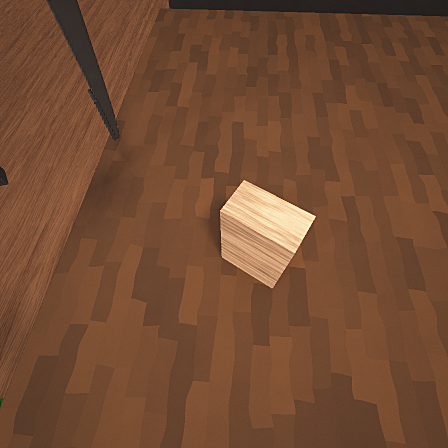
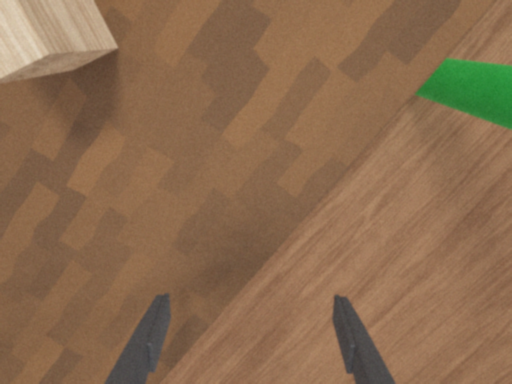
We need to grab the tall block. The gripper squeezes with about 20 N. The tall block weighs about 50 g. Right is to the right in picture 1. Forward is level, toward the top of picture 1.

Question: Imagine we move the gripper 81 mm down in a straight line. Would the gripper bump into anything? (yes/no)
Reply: yes
